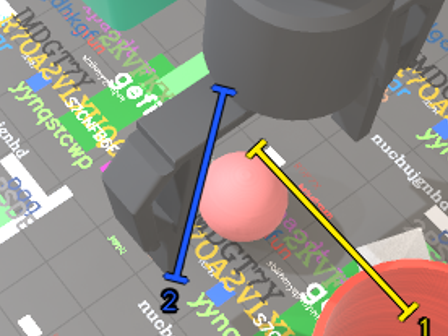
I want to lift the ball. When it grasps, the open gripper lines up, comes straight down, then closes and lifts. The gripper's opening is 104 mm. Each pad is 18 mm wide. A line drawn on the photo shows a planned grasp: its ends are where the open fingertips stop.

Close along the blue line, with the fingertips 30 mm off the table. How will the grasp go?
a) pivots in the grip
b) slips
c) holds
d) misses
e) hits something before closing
b
